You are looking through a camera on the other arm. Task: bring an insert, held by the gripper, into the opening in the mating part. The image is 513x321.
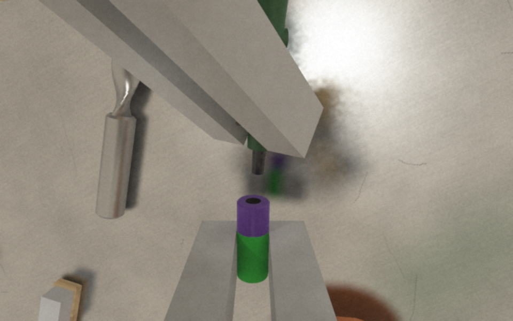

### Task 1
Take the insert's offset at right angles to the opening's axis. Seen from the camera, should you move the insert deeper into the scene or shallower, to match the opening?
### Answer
Shallower
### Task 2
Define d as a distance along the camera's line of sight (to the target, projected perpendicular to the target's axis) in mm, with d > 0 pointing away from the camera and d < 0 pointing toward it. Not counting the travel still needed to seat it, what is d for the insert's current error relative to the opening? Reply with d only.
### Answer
4
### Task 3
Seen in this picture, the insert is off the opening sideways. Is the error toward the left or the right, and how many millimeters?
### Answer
Toward the right, 1 mm
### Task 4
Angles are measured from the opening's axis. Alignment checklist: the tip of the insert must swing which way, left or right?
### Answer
right
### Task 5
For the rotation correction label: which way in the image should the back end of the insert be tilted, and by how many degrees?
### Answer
Left, 3°
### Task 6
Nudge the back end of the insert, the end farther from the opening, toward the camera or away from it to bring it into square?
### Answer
Away from it
